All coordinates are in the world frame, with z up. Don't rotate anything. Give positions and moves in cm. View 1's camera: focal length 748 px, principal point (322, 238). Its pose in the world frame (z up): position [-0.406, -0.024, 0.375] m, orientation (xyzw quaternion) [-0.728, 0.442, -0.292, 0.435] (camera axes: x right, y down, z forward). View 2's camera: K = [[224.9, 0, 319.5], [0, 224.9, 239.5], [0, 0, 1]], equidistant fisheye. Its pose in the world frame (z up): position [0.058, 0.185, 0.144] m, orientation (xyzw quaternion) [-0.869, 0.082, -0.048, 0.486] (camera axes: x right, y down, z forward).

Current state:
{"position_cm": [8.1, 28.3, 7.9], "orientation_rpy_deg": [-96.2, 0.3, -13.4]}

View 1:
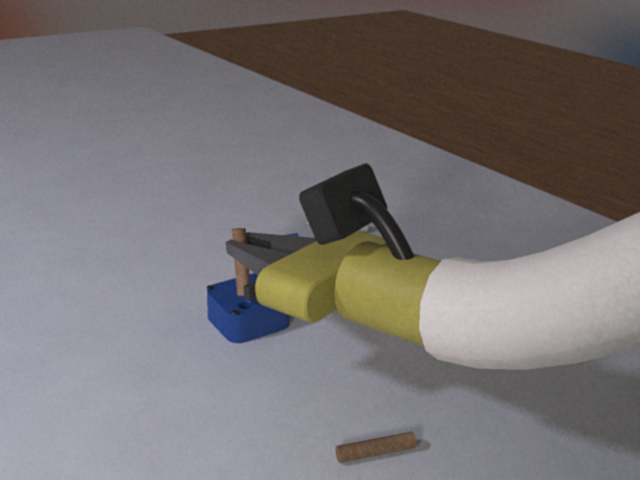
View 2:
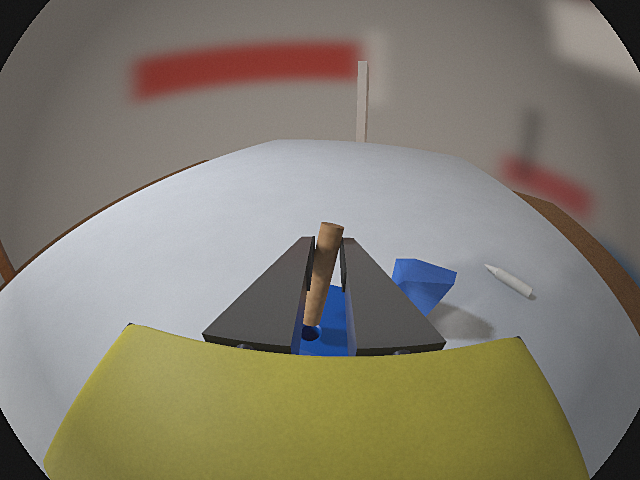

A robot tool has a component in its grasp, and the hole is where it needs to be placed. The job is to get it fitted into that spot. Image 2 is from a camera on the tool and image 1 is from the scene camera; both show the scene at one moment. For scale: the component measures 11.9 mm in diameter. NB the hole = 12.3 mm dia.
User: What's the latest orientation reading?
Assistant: [-96.2, 0.3, -13.4]
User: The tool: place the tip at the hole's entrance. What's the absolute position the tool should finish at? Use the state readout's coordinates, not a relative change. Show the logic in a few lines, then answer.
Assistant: Now at [8.1, 28.3, 7.9]
Move by [0.0, -0.2, -1.0]
x: 8.1 + 0.0 = 8.1
y: 28.3 - 0.2 = 28.1
z: 7.9 - 1.0 = 6.9
=> [8.1, 28.1, 6.9]
